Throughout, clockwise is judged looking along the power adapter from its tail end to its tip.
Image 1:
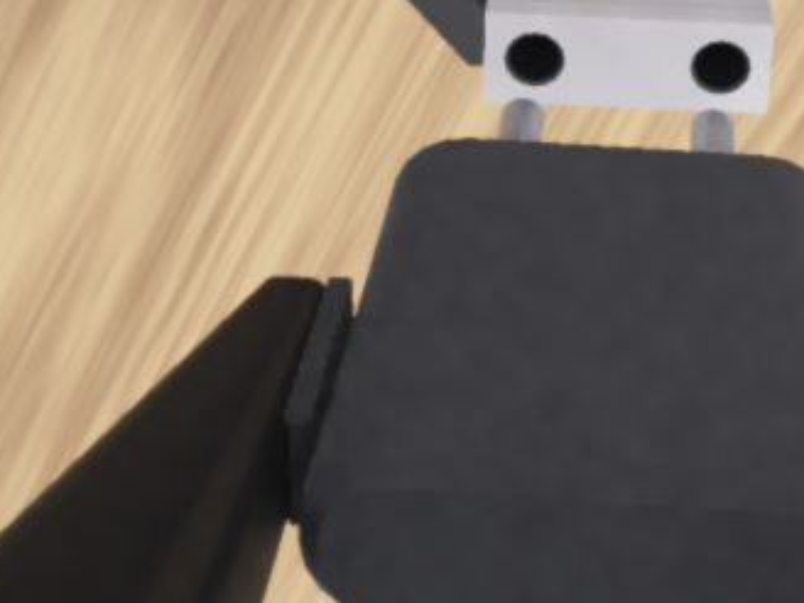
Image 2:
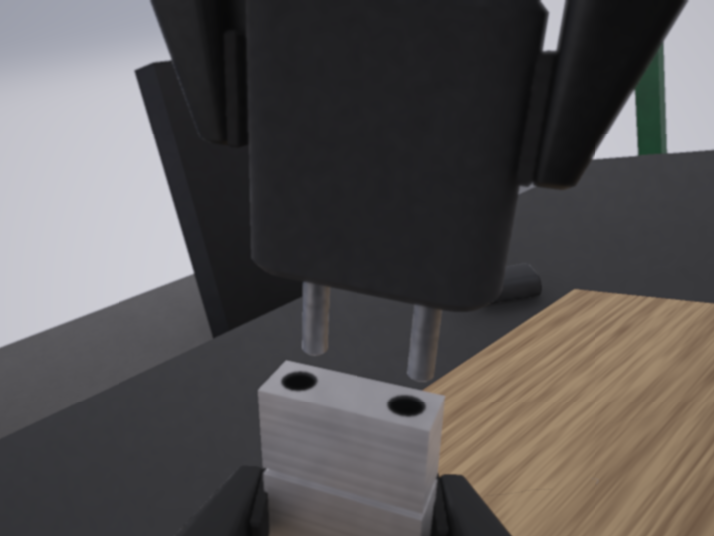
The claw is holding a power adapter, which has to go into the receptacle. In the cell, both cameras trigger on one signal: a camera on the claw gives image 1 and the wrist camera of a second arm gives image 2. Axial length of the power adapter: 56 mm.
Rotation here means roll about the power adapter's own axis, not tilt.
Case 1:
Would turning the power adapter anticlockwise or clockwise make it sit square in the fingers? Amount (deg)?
0.0 degrees
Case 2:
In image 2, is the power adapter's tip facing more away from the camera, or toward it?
Away
